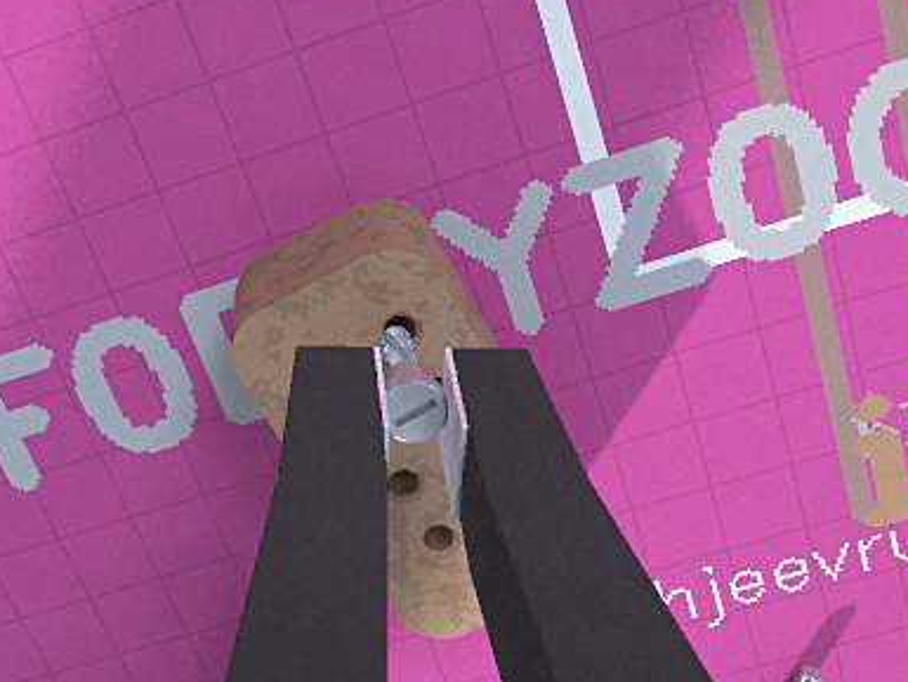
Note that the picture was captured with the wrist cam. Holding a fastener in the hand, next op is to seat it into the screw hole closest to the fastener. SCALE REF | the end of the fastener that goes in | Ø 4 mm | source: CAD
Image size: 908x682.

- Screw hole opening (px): (400, 333)
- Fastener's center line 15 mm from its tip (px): (405, 377)
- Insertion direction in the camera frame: [0.02, -0.45, 0.89]
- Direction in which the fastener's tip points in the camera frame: [0.02, -0.29, 0.96]
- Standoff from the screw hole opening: 1.9 mm
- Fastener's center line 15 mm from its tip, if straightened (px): (404, 397)
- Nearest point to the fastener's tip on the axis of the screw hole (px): (401, 340)
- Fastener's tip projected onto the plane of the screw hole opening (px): (395, 333)
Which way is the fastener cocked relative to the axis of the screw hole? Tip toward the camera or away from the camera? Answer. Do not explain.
Away
